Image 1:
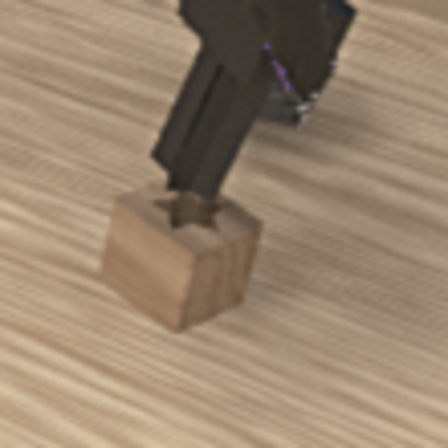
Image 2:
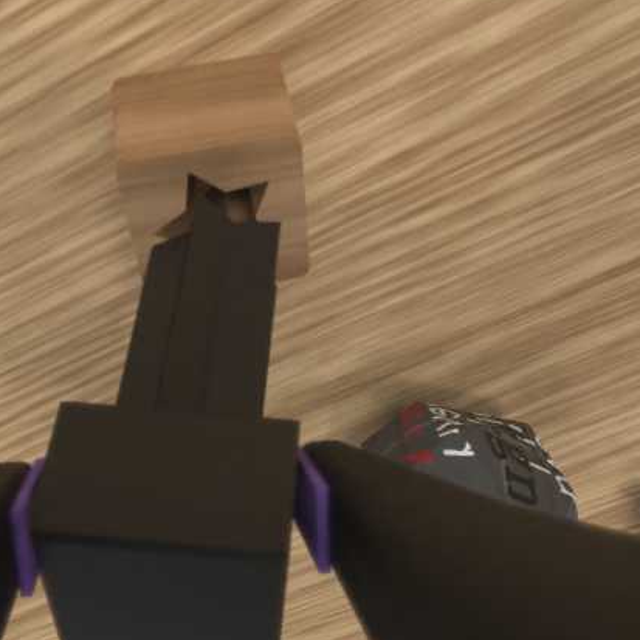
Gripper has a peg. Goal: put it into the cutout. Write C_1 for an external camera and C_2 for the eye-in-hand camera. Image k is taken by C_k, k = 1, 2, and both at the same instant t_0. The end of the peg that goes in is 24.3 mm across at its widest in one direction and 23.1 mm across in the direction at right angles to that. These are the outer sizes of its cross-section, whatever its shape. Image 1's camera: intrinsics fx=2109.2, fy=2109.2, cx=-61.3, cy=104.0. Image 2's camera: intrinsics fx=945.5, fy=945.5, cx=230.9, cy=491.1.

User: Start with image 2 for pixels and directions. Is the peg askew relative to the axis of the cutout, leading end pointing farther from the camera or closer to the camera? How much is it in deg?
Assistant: 0 deg

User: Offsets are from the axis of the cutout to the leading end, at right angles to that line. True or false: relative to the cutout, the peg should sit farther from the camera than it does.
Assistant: True

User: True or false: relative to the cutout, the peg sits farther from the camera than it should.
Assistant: False

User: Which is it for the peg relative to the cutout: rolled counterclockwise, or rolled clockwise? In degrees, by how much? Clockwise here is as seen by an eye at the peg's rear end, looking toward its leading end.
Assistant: Clockwise, 7 deg

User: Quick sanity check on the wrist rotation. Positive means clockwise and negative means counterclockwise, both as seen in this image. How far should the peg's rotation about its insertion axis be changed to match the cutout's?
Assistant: -7°

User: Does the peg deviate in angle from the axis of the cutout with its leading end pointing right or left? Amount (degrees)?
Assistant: Right, 12 deg

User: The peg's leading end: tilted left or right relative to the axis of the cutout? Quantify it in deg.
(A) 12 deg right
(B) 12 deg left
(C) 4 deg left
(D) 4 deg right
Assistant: A

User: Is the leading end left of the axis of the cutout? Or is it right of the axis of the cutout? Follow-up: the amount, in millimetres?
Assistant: Left, 0.1 mm

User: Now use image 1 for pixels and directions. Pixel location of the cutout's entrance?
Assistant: (189, 211)

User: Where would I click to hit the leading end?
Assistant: (188, 175)

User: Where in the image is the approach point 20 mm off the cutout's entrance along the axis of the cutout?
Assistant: (202, 155)

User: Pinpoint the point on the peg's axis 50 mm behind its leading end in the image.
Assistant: (249, 47)

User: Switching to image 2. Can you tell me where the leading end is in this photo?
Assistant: (222, 251)

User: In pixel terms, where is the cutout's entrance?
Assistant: (218, 223)

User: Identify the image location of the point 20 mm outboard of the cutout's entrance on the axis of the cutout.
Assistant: (229, 291)

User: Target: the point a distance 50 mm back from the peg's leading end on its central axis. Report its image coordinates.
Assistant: (185, 470)

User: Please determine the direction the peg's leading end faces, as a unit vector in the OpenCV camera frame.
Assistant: [0.10, -0.81, 0.58]

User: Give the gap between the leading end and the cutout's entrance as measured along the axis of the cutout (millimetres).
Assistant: 14.4 mm

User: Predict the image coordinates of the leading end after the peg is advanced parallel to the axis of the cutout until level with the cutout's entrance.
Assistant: (214, 203)

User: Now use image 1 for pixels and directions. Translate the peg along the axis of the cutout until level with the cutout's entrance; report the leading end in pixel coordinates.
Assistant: (178, 215)
